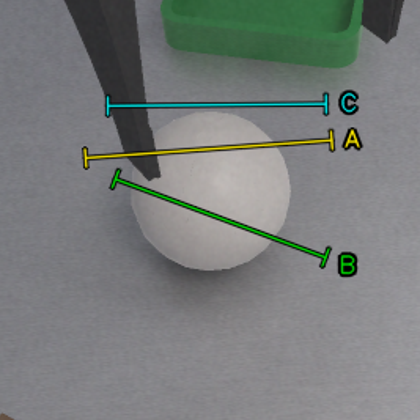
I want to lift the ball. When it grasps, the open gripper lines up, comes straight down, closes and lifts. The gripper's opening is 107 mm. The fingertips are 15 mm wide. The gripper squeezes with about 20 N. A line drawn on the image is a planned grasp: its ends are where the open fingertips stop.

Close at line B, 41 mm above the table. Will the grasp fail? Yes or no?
No
